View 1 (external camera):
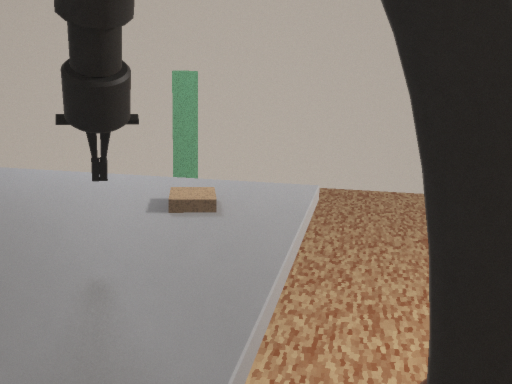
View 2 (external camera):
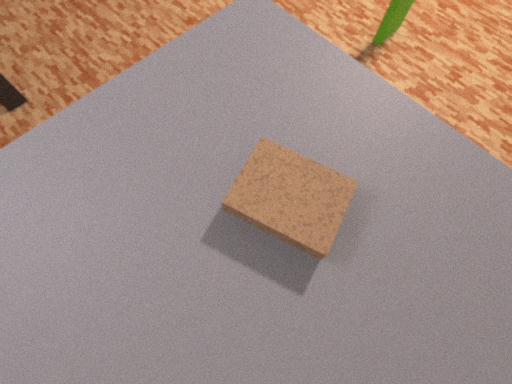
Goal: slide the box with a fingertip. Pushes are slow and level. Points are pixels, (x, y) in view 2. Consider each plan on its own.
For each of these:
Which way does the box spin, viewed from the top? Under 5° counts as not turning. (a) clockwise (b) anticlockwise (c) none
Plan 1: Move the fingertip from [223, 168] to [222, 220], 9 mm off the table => b
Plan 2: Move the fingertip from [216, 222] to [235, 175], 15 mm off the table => a
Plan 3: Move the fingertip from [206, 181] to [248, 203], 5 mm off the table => b
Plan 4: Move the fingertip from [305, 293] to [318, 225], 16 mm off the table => b
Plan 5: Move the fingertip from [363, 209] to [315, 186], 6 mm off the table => b
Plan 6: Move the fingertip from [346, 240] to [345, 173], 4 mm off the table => b
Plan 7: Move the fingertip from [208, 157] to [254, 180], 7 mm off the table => c
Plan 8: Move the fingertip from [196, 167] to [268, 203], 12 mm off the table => b
